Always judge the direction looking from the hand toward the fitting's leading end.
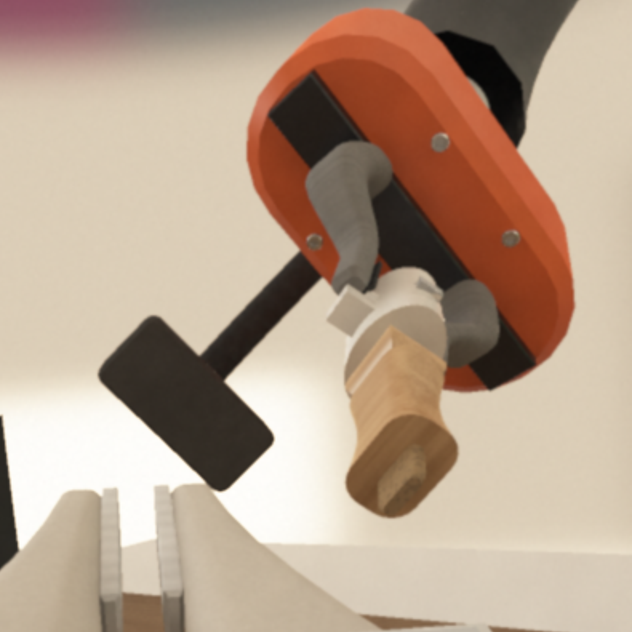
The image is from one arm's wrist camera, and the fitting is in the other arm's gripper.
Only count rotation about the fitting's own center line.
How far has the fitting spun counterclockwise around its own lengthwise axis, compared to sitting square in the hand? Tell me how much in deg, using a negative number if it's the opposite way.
-16
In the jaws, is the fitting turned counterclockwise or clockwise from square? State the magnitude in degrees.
16° clockwise
